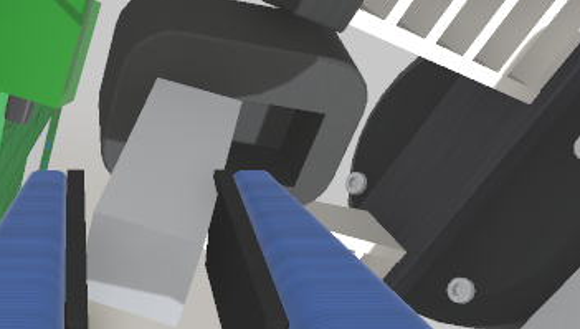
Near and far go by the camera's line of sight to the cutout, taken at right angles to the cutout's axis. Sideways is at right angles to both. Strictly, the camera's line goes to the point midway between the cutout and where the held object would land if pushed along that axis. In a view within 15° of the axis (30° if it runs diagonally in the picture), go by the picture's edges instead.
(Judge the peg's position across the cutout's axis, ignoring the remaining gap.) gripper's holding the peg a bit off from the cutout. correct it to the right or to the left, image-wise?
to the right
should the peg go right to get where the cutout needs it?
yes
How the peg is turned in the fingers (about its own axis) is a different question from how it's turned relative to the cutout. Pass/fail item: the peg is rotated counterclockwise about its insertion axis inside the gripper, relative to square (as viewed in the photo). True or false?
False
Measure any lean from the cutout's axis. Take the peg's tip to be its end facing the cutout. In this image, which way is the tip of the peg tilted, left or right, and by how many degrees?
Right, 14 degrees
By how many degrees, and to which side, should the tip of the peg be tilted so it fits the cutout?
14° to the left
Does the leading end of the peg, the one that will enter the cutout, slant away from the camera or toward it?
away
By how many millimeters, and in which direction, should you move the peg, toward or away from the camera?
9 mm away from the camera
